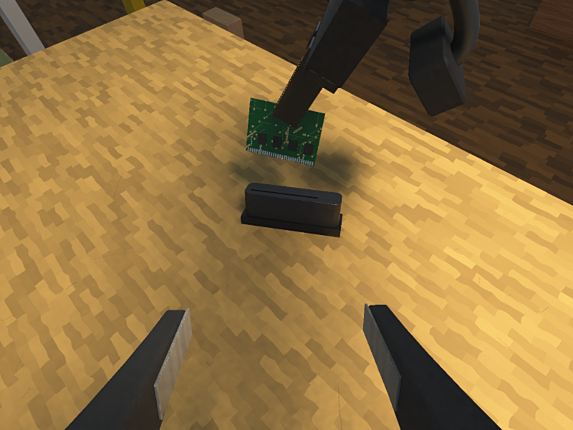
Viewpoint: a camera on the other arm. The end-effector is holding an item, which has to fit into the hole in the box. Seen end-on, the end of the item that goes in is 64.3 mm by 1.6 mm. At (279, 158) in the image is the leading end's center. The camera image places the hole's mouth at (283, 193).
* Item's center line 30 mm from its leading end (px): (284, 126)
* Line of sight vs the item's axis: 65.2 degrees
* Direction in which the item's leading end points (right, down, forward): [-0.14, 0.82, 0.56]
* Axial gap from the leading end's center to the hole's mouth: 33.4 mm
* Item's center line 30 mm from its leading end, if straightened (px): (280, 126)
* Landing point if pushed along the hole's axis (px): (279, 190)

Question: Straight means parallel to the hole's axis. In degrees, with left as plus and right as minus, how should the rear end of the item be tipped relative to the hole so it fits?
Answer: +6.8°

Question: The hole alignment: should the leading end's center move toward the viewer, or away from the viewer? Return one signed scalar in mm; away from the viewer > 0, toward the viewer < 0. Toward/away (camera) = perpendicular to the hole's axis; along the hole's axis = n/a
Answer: -6.7

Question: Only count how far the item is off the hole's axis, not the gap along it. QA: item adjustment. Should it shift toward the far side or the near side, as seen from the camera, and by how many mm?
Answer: Near side, 6.7 mm

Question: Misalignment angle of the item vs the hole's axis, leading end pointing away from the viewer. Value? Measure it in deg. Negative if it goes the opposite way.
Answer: 0.2
